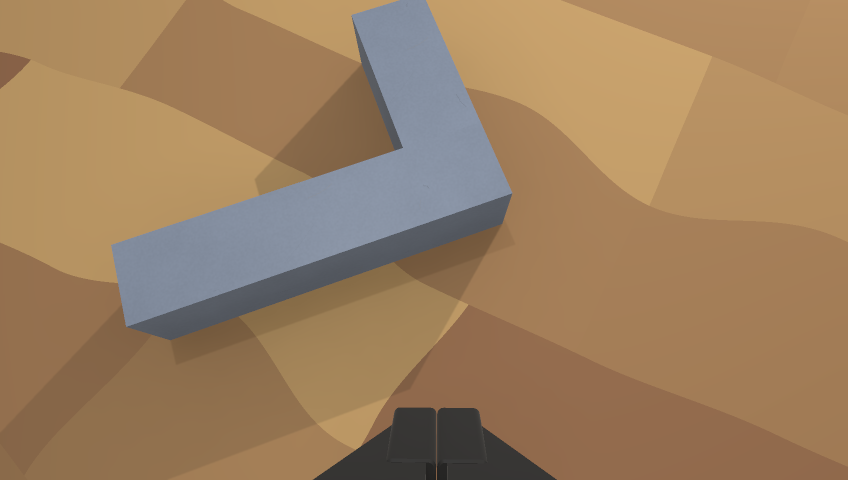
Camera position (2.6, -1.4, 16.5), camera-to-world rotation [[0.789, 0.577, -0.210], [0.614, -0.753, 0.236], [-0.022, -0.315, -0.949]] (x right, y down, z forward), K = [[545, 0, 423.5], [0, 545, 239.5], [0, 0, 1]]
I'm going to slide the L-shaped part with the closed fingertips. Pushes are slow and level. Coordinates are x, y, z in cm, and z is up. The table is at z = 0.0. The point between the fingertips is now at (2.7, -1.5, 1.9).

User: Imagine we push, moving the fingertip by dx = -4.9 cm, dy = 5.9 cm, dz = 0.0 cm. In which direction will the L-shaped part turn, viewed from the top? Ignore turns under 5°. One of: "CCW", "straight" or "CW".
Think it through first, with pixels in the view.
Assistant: The push goes from (436, 428) to (426, 157).
In the view, it goes mostly up.
The center of mass is at (353, 185). Projected to the push's height, it's at (349, 175).
The push's line passes right of the center of mass.
Pushing up, right of the center of mass, turns it counterclockwise.
Answer: CCW
